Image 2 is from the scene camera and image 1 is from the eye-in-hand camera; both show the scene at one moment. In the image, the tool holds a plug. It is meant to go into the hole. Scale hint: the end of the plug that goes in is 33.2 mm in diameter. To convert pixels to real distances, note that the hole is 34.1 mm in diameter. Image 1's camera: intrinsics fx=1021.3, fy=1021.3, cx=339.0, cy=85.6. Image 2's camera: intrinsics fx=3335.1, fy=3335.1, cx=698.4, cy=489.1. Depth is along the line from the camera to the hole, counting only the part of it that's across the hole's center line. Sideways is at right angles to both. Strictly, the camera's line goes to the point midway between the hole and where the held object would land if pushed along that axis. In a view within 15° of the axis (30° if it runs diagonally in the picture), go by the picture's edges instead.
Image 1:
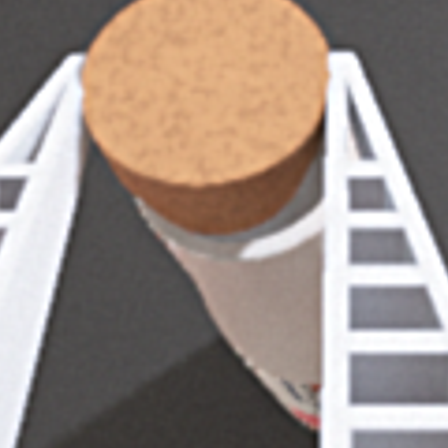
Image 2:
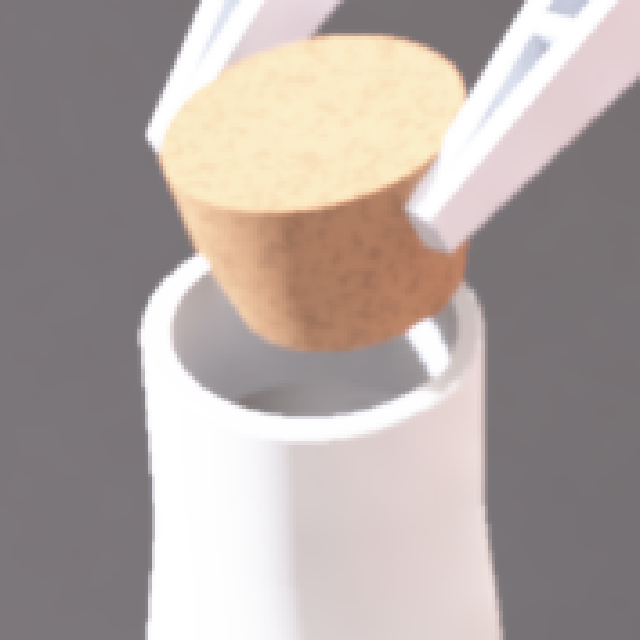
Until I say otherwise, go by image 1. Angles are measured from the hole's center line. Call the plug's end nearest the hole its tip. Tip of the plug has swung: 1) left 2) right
1

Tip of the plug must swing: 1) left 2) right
2

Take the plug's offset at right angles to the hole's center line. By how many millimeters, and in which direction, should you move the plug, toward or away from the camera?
3 mm away from the camera

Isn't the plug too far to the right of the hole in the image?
No
